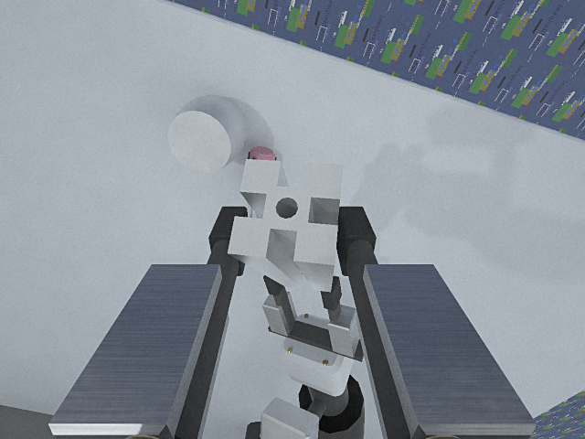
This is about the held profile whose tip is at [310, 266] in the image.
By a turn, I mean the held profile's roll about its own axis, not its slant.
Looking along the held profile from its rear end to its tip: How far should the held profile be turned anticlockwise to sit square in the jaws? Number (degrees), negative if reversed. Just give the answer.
7
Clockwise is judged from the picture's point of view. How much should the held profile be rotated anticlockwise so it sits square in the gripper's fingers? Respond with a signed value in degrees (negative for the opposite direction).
7
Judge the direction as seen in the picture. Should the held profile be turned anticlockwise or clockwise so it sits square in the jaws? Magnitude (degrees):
7 degrees anticlockwise
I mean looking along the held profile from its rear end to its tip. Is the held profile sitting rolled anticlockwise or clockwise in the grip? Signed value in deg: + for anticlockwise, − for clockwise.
-7
